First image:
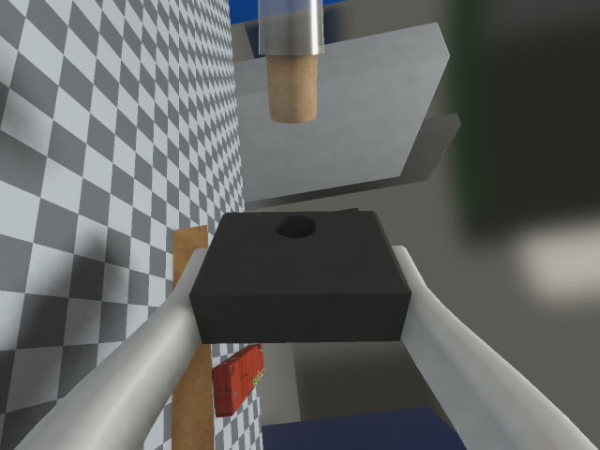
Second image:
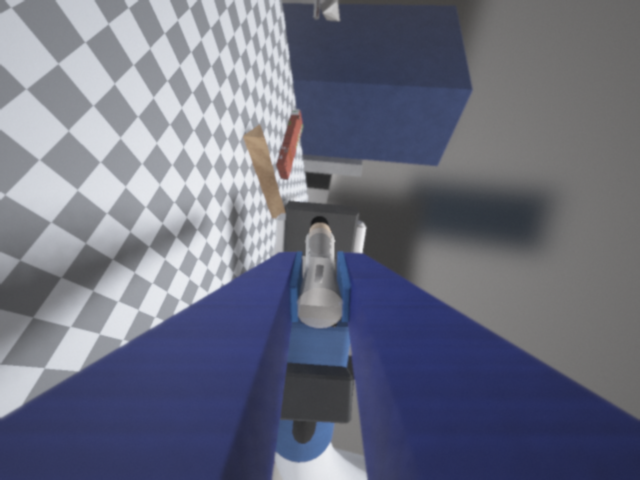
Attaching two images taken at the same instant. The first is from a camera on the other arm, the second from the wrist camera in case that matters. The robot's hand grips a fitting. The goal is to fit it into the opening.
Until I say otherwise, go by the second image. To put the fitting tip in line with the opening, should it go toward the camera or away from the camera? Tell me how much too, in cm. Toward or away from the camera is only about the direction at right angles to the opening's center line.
Away, 0.44 cm
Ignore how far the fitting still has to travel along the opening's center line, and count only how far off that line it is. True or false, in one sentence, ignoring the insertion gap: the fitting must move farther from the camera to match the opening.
True, it must move farther from the camera.
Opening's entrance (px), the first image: [295, 226]
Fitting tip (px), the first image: [292, 118]
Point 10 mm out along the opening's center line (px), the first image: [294, 193]
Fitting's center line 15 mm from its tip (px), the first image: [291, 45]
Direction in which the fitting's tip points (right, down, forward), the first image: [0.01, 0.85, 0.53]
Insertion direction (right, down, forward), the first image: [0.01, 0.85, 0.53]
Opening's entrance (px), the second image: [319, 224]
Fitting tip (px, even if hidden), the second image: [319, 232]
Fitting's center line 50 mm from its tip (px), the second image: [319, 278]
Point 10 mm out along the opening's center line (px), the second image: [319, 229]
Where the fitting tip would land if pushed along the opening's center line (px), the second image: [319, 218]
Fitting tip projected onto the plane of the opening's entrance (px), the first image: [295, 218]
